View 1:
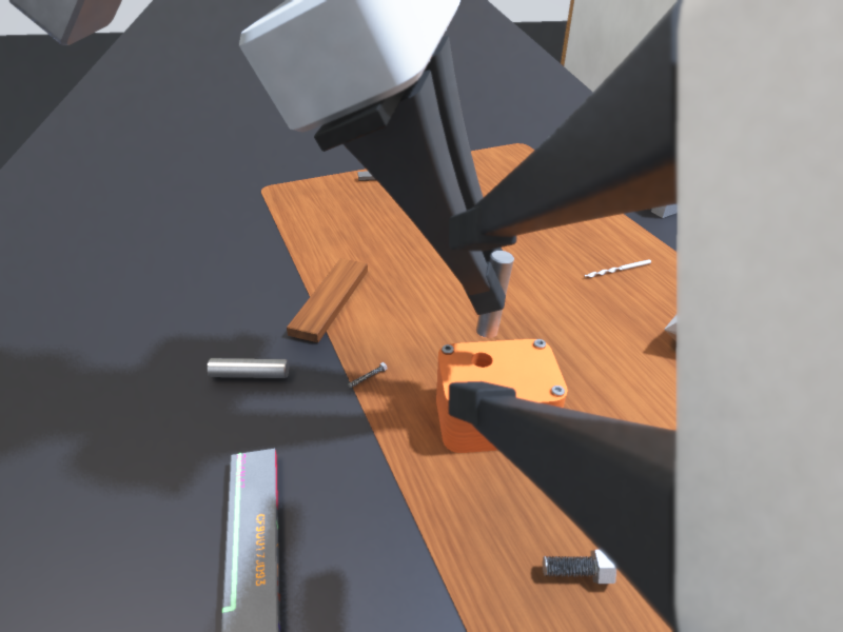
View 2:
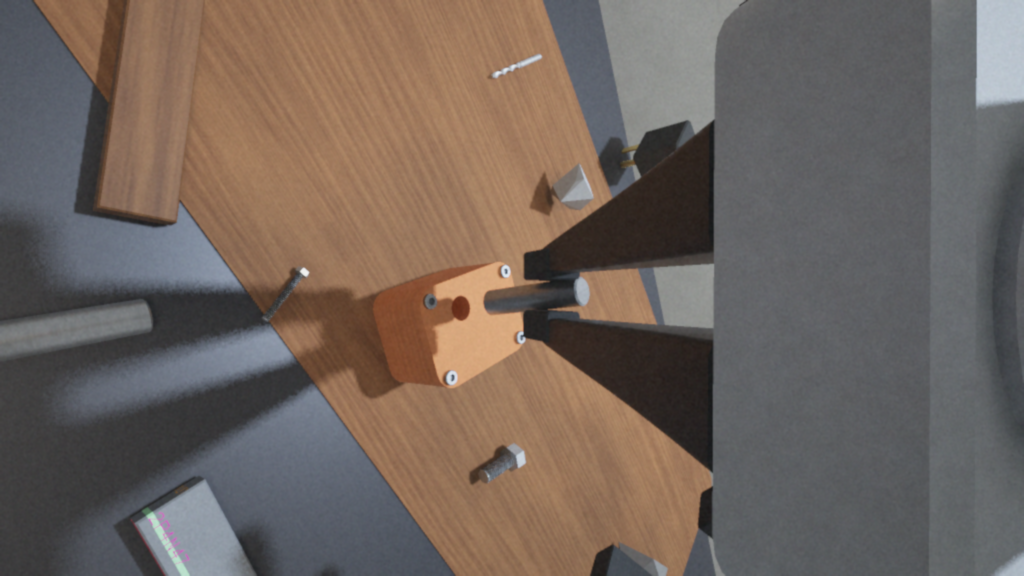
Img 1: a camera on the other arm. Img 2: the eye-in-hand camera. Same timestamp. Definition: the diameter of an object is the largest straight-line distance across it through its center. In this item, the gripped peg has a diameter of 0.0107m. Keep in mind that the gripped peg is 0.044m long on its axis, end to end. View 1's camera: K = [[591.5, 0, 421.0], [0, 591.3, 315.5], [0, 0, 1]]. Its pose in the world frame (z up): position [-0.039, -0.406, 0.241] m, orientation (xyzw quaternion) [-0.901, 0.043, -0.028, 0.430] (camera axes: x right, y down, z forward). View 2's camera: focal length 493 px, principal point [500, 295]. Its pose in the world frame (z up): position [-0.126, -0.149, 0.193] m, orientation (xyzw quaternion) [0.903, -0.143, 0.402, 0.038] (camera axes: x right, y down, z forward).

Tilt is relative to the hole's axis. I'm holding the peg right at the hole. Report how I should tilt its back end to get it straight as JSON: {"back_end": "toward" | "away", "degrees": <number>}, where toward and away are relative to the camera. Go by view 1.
{"back_end": "toward", "degrees": 3.3}
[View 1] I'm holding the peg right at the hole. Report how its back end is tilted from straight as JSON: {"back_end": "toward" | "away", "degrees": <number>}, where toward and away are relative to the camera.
{"back_end": "away", "degrees": 3.3}
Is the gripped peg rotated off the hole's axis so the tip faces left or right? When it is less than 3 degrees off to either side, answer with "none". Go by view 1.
left
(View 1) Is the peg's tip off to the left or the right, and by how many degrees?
The left, 4.6°
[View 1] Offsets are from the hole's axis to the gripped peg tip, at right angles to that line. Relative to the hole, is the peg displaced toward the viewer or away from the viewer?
Away from the viewer
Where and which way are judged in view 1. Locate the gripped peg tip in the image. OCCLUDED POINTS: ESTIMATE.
[486, 332]
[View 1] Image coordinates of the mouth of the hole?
[481, 359]
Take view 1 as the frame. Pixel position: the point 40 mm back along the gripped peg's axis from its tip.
[501, 263]
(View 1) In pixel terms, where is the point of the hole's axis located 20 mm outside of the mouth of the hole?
[485, 329]
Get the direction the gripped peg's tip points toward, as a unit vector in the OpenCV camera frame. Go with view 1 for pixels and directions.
[-0.10, 0.80, 0.59]
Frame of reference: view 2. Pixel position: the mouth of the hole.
[461, 308]
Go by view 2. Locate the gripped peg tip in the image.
[490, 302]
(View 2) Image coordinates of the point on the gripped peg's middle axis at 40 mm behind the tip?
[574, 292]
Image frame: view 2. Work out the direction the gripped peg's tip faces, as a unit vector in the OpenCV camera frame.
[-0.79, 0.11, 0.61]
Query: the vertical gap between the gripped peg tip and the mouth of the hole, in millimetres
17 mm
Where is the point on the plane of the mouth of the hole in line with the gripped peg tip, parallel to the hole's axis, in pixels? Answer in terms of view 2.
[462, 304]
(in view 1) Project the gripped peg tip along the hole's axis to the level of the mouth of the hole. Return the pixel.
[483, 357]
